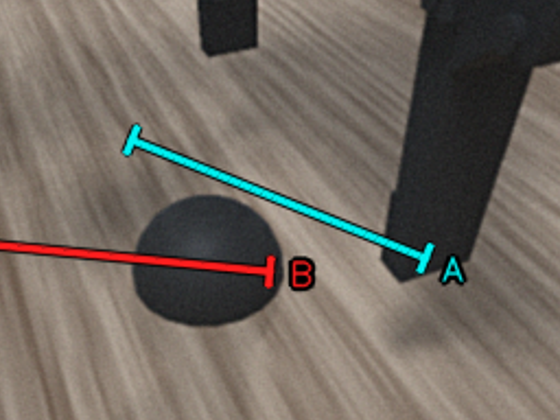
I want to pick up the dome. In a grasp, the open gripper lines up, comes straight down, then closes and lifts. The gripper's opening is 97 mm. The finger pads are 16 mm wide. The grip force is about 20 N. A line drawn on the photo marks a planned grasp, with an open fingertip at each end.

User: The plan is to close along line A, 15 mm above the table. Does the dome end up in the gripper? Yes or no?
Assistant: No
